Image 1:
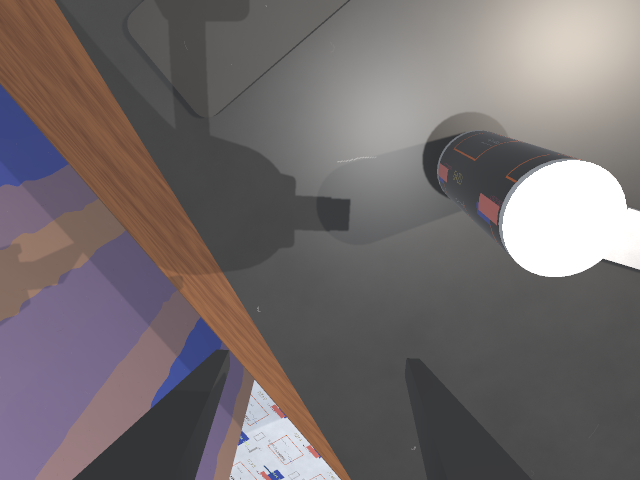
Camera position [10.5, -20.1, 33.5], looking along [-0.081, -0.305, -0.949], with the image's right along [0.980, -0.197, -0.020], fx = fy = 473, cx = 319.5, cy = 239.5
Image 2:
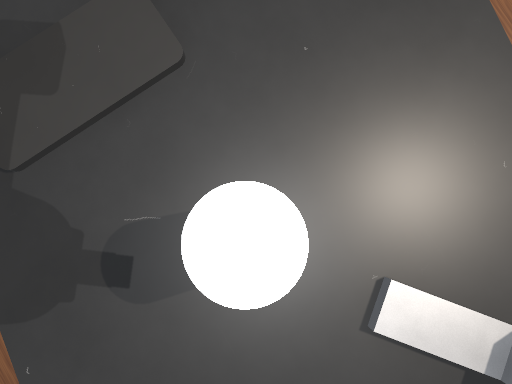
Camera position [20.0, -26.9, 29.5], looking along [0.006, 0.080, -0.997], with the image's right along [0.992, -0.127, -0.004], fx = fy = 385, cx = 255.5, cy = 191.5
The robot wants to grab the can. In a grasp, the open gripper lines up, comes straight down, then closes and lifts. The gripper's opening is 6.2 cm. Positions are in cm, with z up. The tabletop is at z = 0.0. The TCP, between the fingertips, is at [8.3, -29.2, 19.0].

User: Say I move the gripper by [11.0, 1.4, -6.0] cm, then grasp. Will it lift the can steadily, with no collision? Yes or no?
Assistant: Yes
